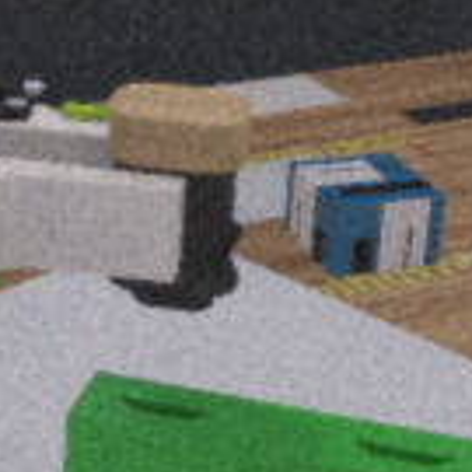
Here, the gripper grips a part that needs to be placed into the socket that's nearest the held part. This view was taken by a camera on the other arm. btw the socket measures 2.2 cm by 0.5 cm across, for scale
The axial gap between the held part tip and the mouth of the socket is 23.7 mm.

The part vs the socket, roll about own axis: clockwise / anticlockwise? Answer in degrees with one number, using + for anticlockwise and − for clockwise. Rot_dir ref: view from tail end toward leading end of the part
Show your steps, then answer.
Across its leading end, its midline runs from (133, 301) to (207, 311)
Matched to the socket, that would run from (134, 299) to (207, 312)
So it's rolled about 5° anticlockwise
Answer: +5
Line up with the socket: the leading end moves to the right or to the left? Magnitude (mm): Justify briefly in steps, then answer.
Leading end at (170, 306), socket at (163, 409)
Gap along the axis ≈ 23.7 mm
Pushed straight in, it lands at (163, 409)
Its miss has a component of 0.6 px to the left
Scale that way ≈ 4.74 px/mm
Offset = 0.6 / 4.74 = 0.1 mm
Answer: right, 0.1 mm
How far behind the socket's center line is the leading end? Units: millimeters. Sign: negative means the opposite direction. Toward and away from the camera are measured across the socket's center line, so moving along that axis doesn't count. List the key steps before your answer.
Leading end at (170, 306), socket at (163, 409)
Gap along the axis ≈ 23.7 mm
Pushed straight in, it lands at (163, 409)
Its miss has a component of 0.3 px away from the viewer
Scale that way ≈ 2.28 px/mm
Offset = 0.3 / 2.28 = 0.1 mm
Answer: +0.1
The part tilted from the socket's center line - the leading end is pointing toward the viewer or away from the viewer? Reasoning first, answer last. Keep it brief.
If it were straight, the part would be seen about 66° from end-on
It's seen about 60° from end-on
Its tail end leans 66 - 60 = 6° toward the viewer, so its leading end points away from the viewer
Answer: away
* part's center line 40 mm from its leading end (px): (179, 127)
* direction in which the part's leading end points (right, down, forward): [-0.03, 0.92, 0.38]
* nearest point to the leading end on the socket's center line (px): (171, 306)
